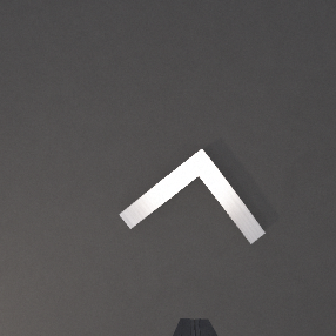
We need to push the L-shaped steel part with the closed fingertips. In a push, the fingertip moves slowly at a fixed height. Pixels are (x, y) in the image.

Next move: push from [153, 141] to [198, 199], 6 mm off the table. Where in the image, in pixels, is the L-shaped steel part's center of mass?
[196, 196]

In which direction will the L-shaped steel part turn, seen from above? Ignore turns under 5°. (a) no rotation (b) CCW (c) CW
a
